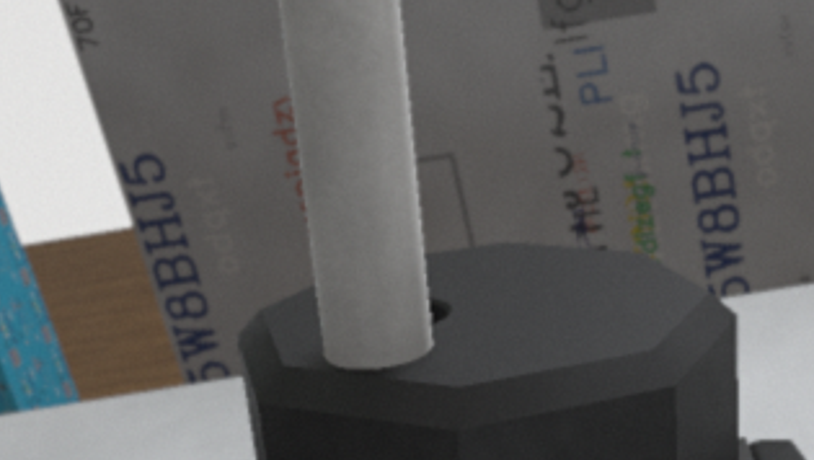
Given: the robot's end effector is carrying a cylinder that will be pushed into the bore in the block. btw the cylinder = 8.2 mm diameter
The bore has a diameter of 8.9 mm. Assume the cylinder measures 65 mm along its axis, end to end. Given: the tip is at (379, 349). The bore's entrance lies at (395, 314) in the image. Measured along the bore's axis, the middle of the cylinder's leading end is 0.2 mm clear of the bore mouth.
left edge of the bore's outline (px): (342, 319)
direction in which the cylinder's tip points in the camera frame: [0.02, 0.95, 0.31]
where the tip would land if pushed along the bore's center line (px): (379, 351)
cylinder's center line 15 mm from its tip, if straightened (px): (357, 160)
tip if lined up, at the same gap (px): (395, 312)

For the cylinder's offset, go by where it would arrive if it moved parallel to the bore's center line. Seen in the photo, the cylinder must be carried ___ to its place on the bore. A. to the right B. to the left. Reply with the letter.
A

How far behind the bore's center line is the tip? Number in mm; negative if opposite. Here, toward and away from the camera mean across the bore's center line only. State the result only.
-8.9

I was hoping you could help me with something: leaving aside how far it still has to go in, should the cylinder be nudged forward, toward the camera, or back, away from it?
back

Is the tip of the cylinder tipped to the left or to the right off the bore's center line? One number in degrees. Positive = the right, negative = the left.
0.0
